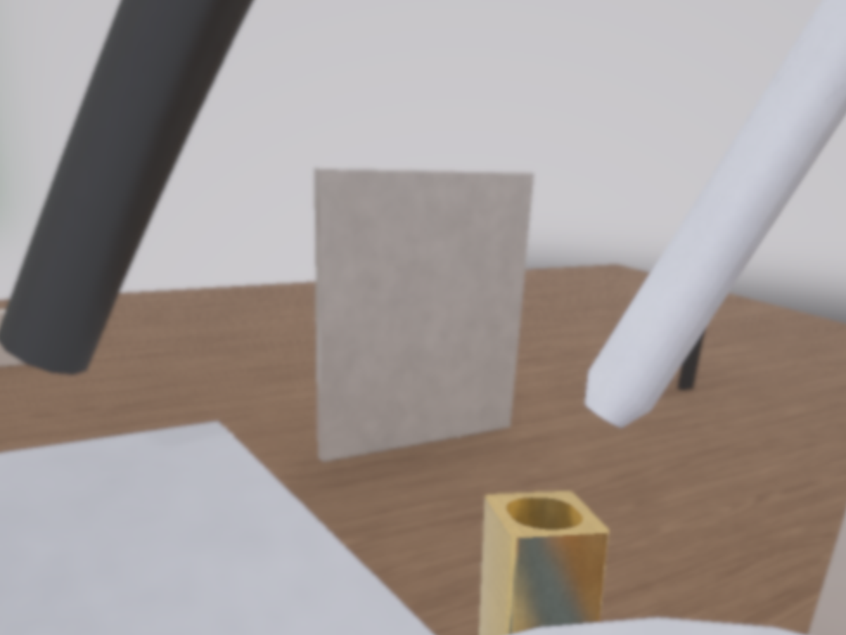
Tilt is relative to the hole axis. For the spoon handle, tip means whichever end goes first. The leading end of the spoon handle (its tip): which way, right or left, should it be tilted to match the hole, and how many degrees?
Right, 28°
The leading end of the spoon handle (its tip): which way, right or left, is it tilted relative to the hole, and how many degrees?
Left, 28°
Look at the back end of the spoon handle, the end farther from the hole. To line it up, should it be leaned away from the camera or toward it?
Toward it
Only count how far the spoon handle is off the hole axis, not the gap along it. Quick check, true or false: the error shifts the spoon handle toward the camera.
False
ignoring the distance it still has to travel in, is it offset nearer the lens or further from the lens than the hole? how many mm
further from the lens, 2.2 mm
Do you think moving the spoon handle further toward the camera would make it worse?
No
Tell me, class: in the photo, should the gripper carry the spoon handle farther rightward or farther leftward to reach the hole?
It should carry it farther leftward.
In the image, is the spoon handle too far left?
No
